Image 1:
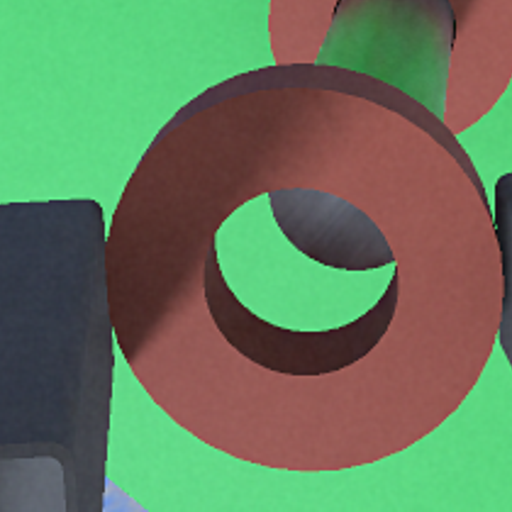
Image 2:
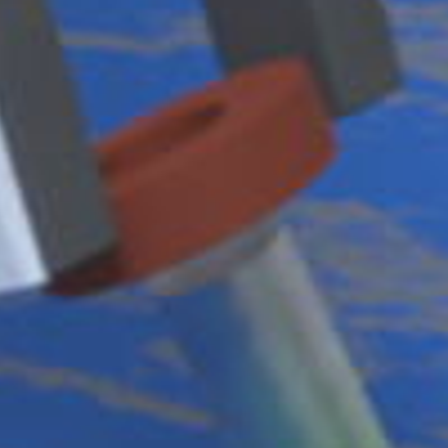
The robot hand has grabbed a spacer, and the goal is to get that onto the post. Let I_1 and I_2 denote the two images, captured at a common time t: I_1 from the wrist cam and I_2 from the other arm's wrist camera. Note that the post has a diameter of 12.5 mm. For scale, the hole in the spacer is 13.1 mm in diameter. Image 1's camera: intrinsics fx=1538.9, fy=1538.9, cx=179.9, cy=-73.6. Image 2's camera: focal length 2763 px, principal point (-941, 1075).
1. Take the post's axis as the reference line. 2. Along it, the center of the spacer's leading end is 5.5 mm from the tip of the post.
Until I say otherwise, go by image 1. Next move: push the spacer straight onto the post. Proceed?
No. Tilt the spacer's back end 3 degrees to the left and 4 degrees further from the camera, pivoting on its leading end. Move the spacer 2 mm to the right and 3 mm nearer to the camera. Then push it straight on.
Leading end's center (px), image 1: (306, 244)
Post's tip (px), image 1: (350, 192)
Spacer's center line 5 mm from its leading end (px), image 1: (302, 268)
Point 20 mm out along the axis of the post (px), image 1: (321, 304)
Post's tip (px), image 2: (215, 255)
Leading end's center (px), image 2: (187, 219)
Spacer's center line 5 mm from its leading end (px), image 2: (165, 170)
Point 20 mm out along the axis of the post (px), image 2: (124, 65)
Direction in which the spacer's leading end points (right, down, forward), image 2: [0.53, 0.80, 0.30]
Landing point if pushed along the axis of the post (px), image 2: (212, 270)
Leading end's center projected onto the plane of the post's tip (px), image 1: (314, 216)
